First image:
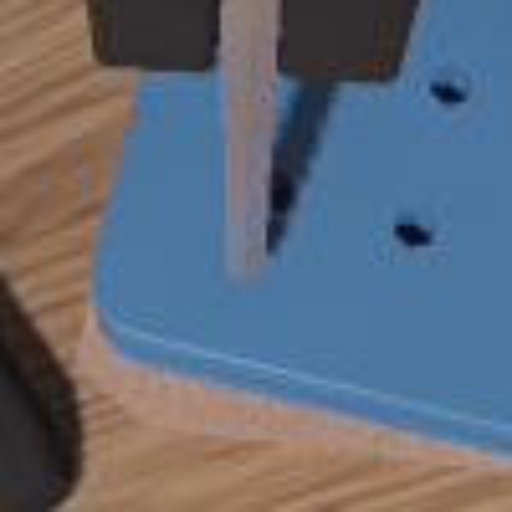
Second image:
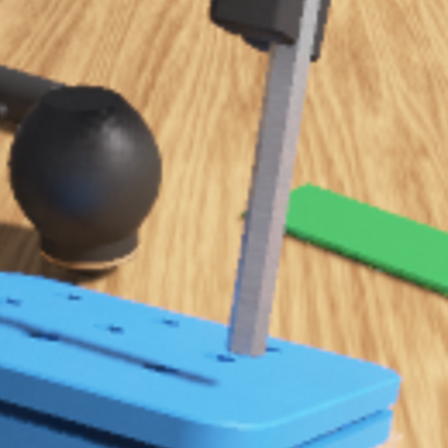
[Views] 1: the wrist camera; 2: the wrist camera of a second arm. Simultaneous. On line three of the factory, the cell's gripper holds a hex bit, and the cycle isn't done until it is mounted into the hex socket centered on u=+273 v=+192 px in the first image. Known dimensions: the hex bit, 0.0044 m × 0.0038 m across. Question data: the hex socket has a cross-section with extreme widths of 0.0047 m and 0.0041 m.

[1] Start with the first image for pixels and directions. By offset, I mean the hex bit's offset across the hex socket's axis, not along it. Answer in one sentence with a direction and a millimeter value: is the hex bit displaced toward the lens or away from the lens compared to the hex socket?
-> It is displaced 9.5 mm toward the lens.
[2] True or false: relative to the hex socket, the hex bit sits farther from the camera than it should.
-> False
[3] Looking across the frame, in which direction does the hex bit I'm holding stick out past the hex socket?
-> To the left.
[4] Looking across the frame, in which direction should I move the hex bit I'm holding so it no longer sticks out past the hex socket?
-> To the right.
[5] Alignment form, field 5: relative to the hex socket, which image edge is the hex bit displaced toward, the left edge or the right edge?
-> Left edge
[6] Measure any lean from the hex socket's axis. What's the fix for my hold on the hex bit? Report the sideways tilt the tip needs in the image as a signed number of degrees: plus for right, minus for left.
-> -2°
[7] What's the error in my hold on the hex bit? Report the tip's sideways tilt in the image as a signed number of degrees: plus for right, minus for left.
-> 2°
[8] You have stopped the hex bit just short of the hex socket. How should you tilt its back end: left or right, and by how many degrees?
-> Right, 2°
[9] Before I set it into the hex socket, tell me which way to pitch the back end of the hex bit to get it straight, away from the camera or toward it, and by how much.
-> Toward the camera by 2°
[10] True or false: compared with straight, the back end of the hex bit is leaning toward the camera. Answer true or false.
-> false
